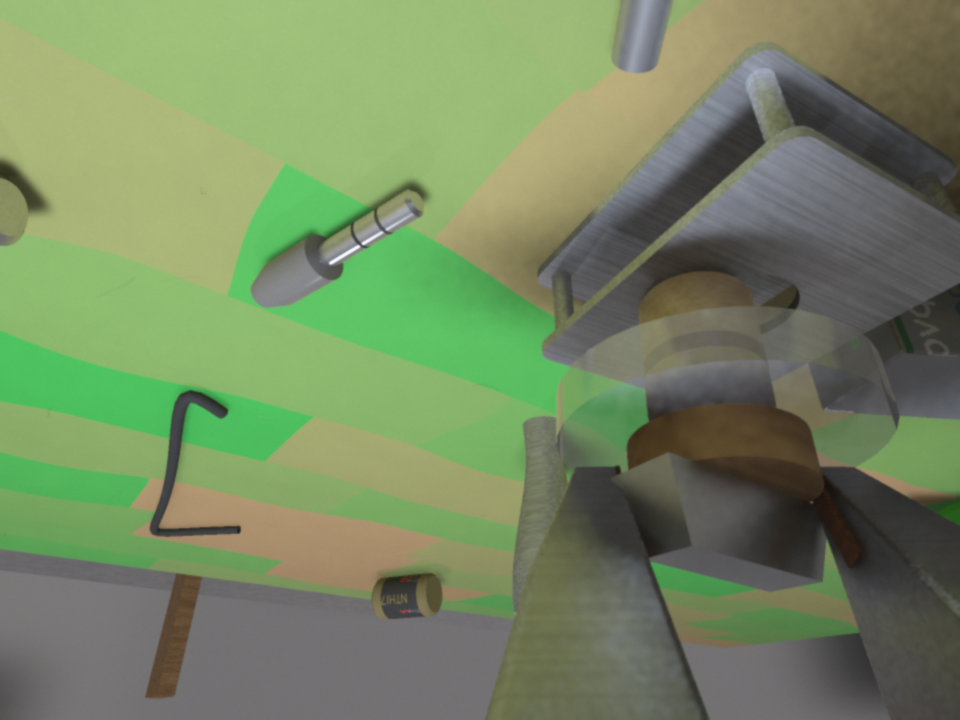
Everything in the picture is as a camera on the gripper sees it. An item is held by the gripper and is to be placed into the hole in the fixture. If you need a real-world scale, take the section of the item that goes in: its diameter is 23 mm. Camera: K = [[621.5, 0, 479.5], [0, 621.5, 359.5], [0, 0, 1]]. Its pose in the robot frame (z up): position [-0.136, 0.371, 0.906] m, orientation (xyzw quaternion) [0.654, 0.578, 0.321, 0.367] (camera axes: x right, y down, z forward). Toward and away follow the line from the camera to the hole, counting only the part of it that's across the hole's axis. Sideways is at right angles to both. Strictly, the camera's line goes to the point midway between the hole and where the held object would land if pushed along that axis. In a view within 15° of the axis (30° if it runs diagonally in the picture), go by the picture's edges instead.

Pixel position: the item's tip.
x=693, y=305

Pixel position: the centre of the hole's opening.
x=736, y=311

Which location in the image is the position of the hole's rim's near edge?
x=730, y=277

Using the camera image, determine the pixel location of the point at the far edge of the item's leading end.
x=701, y=333

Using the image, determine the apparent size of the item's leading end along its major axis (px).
109

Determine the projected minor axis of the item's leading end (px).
62

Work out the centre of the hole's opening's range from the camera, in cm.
14.6 cm

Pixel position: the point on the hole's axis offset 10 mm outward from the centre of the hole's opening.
x=746, y=350

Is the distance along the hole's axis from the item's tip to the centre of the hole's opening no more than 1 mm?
yes

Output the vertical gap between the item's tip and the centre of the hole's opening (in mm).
0.8

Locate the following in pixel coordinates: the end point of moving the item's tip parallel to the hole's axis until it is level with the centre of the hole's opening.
x=692, y=302

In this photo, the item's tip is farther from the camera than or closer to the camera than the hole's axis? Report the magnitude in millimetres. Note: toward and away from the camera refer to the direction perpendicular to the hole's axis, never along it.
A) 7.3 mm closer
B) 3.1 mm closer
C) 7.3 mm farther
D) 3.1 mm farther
A

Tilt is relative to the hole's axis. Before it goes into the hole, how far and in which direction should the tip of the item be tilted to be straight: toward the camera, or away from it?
2° toward the camera

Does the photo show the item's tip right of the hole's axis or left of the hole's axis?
left

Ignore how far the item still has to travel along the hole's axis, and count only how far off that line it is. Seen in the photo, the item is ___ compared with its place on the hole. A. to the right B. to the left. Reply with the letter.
B

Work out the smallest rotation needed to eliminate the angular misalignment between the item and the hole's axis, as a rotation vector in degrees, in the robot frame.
[-3, 1, 0]

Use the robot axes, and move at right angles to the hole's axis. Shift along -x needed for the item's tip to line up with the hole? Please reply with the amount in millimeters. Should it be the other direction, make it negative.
-4.5

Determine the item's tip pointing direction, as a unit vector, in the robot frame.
[0.03, 0.06, -1.00]

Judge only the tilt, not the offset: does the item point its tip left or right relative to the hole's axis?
right

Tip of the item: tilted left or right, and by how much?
Right by 3°
